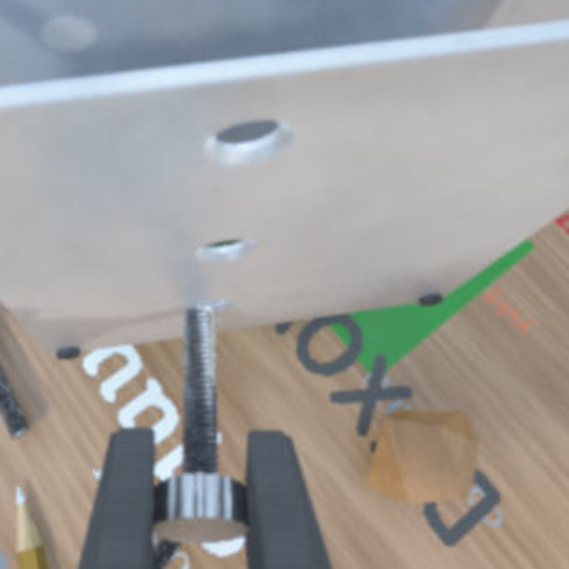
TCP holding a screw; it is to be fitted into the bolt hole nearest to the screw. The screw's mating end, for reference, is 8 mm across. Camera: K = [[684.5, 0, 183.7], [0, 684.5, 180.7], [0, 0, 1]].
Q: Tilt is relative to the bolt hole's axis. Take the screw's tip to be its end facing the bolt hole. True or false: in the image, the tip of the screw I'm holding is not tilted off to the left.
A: True
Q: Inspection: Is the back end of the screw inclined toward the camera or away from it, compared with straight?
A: The back end is inclined 19° toward the camera.
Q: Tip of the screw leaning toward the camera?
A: No
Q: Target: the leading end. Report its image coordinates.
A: (199, 313)
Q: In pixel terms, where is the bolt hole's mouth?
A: (213, 307)
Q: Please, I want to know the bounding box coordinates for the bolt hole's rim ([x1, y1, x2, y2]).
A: [195, 302, 231, 312]
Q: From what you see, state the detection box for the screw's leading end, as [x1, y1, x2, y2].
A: [184, 304, 215, 321]
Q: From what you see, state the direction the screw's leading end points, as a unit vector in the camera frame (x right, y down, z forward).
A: [0.01, -0.74, 0.67]
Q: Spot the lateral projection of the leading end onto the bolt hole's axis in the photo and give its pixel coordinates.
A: (214, 312)
